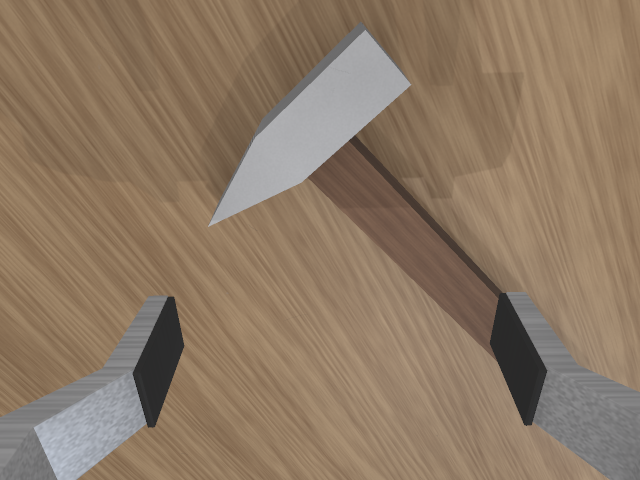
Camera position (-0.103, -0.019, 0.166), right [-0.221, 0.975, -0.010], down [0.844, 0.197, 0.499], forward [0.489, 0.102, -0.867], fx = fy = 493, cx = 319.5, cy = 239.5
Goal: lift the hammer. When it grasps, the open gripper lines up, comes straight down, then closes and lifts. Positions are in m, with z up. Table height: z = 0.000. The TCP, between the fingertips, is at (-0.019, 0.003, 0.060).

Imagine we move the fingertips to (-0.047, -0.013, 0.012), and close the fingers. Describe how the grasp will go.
It's held firmly, and lifts cleanly.
